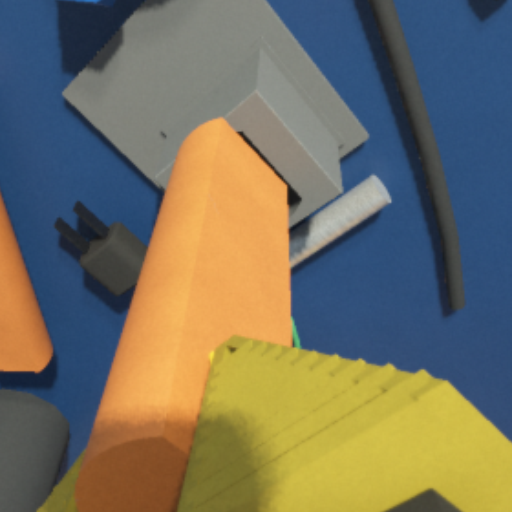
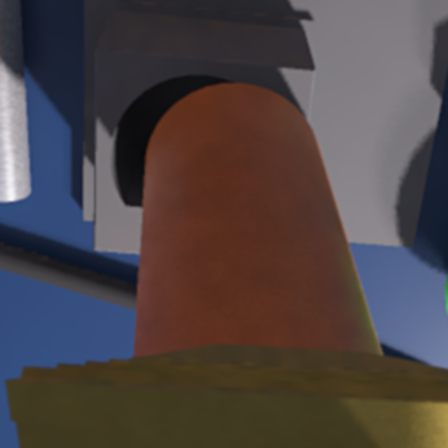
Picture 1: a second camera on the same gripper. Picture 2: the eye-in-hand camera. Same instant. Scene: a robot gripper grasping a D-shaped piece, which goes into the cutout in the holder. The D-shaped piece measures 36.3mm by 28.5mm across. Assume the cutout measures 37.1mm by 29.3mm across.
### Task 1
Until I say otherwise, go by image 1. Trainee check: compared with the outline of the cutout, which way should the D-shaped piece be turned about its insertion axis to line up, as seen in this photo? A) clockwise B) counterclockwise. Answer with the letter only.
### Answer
A

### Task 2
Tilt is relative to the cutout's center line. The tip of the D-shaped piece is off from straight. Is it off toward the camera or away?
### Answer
away

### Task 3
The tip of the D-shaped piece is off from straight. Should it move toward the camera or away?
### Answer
toward

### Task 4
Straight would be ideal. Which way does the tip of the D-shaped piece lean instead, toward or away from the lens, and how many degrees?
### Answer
Away from the lens, 5°

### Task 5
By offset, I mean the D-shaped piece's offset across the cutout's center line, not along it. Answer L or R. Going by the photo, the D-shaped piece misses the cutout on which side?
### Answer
L

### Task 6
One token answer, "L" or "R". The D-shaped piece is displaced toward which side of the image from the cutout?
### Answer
L

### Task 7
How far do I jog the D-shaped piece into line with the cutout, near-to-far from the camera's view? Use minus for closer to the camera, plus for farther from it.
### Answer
+5 mm

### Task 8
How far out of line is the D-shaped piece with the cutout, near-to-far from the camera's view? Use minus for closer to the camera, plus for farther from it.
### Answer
-5 mm

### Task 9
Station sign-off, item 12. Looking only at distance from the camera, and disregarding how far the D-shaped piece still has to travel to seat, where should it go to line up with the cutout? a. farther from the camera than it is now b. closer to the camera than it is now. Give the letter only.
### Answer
a
